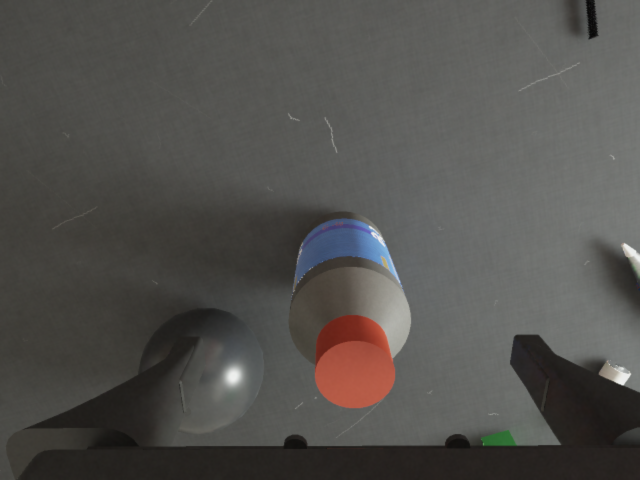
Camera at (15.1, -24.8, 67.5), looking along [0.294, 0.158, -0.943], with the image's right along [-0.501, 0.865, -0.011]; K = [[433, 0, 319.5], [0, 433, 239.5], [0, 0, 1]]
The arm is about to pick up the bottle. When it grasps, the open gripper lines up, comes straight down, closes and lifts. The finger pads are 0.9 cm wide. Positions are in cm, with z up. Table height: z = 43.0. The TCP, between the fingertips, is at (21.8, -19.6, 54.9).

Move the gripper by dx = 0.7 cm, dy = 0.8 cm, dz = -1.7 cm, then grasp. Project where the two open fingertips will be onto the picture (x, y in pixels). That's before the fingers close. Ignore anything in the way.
(227, 350) and (499, 348)

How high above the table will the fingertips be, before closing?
10.3 cm

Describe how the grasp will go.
It's held firmly, and lifts cleanly.

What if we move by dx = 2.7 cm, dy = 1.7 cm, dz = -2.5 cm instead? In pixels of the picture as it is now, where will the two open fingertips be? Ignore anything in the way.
(230, 383) and (478, 382)

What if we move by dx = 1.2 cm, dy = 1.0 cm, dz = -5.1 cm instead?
(241, 316) and (466, 314)
